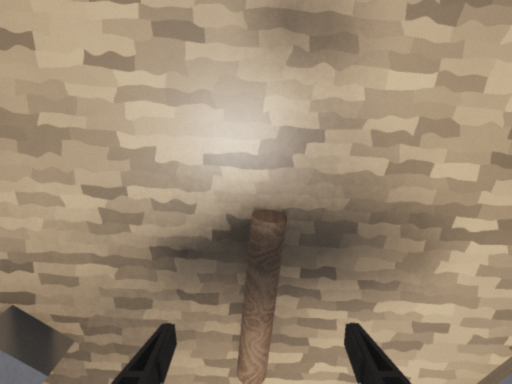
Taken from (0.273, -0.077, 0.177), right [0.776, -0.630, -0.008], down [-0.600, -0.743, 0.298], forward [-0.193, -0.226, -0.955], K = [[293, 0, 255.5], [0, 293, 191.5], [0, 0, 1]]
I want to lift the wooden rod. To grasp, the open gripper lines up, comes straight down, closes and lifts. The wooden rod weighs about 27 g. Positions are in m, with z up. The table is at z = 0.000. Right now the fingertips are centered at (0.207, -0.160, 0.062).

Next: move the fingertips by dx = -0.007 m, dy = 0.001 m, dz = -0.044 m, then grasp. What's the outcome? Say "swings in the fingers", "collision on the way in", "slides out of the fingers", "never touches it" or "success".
slides out of the fingers
